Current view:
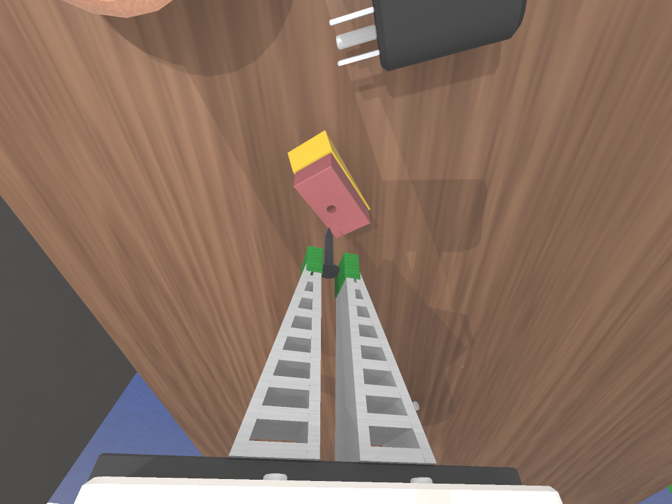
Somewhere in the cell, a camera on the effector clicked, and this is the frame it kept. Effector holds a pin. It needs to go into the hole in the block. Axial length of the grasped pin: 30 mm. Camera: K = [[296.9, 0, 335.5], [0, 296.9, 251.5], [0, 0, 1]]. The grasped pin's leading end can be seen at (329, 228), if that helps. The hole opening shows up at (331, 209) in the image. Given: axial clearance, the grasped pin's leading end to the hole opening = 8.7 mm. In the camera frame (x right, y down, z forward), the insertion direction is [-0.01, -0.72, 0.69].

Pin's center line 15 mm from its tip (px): (328, 248)
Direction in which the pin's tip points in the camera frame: [-0.01, -0.72, 0.69]
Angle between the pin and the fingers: 0.0°

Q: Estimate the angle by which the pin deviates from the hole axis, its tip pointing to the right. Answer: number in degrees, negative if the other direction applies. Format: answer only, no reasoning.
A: 0.0

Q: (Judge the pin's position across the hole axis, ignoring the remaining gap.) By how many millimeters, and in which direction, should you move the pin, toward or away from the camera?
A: 5.5 mm toward the camera

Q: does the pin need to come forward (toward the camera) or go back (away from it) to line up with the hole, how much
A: forward, 5.5 mm

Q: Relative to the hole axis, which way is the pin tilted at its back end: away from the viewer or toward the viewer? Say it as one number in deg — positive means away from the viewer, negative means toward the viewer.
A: 0.0
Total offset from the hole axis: 5.7 mm
